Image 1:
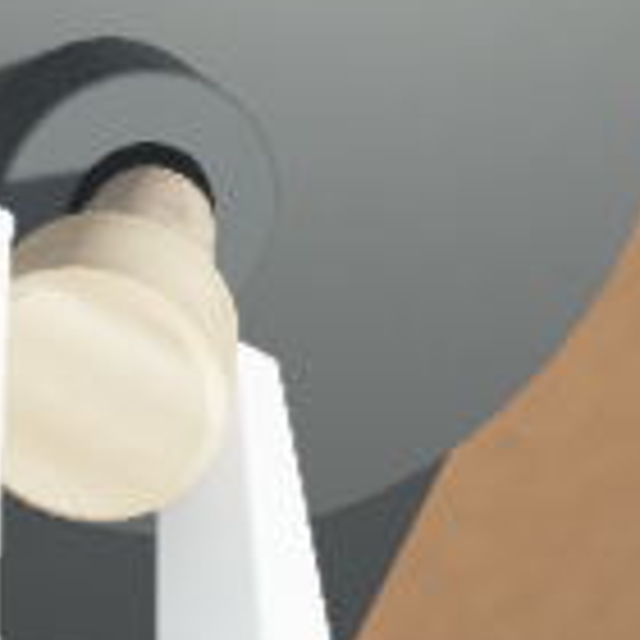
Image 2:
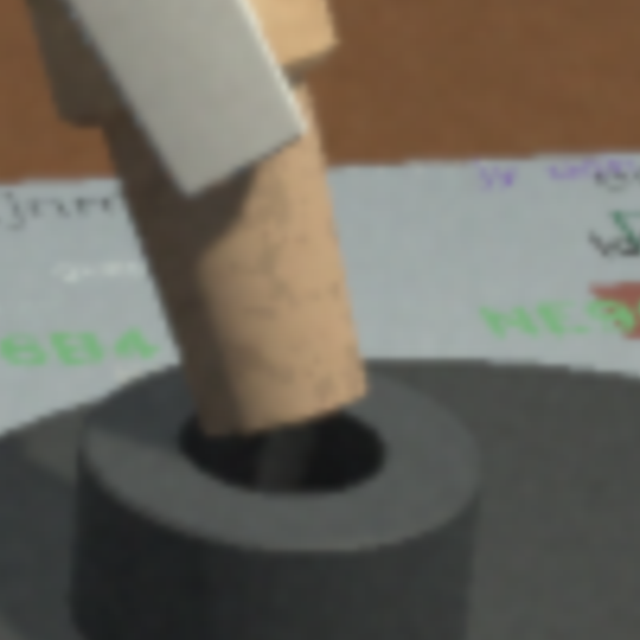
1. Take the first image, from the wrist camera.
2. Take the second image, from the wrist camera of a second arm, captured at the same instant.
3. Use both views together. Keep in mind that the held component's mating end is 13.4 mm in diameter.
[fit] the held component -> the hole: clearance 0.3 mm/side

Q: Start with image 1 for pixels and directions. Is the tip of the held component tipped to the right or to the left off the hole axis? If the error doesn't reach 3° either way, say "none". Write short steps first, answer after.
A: Tip at (151, 227)
30 mm back along its center line: (92, 378)
If it were straight, that would be at (294, 378)
The difference has a component of 187.6 px to the left
At about 13.74 px/mm, that's 187.6 / 13.74 = 13.7 mm
Its tail end leans asin(13.7 / 30) = 27° that way, so its tip points to the right
=> Right

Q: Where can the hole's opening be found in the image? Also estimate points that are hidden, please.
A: (141, 217)

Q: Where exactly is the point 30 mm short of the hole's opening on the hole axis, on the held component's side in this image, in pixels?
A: (279, 362)

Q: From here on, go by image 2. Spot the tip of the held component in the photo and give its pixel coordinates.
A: (285, 409)

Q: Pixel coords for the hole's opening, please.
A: (282, 445)

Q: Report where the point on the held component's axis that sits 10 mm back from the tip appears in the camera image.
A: (245, 263)

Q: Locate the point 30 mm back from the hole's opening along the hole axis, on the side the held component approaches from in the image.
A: (318, 27)

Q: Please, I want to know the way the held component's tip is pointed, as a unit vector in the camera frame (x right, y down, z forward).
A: [0.26, 0.96, 0.08]

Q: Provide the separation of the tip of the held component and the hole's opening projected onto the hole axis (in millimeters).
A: 2.7

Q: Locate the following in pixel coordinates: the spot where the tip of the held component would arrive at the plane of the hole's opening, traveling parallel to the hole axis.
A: (282, 445)

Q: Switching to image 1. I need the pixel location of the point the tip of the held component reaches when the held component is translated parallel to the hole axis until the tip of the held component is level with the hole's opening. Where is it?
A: (141, 217)
